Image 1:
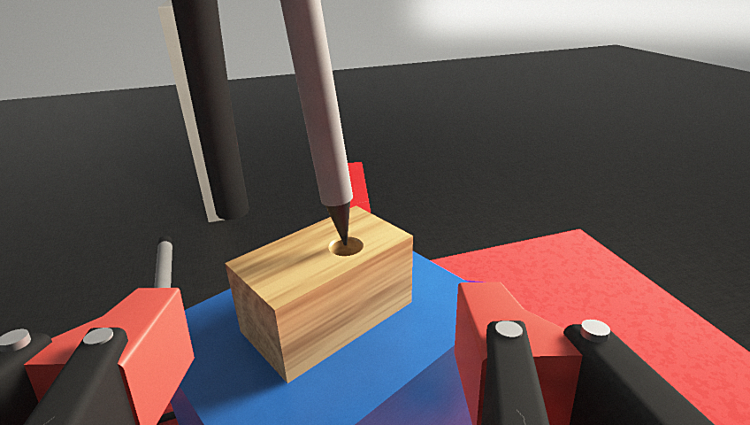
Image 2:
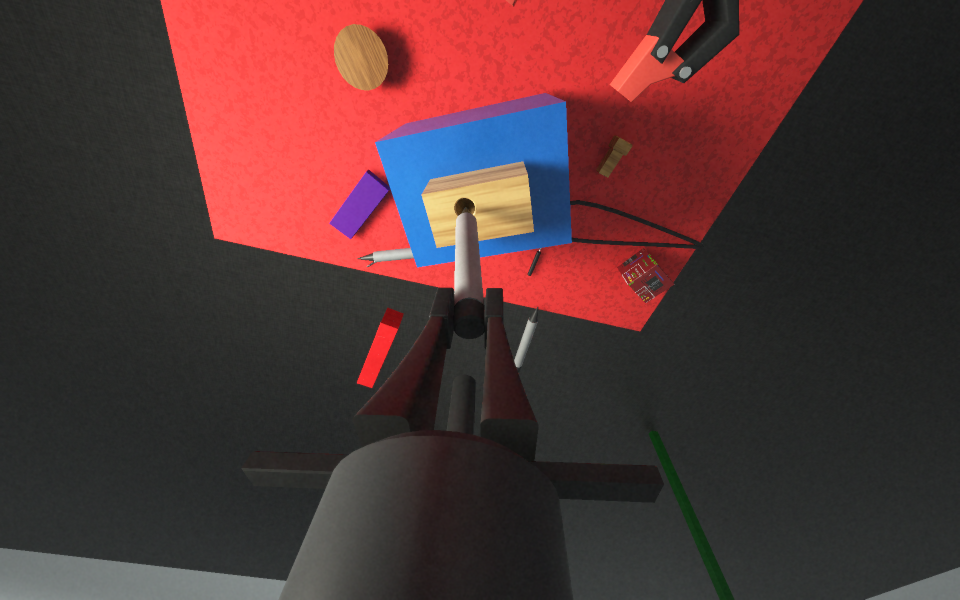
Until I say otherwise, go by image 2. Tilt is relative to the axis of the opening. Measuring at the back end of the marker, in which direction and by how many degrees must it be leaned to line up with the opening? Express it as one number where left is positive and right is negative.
+5.1°
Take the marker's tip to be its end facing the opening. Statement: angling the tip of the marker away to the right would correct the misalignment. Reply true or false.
true
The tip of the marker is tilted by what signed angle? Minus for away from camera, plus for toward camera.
+2.9°
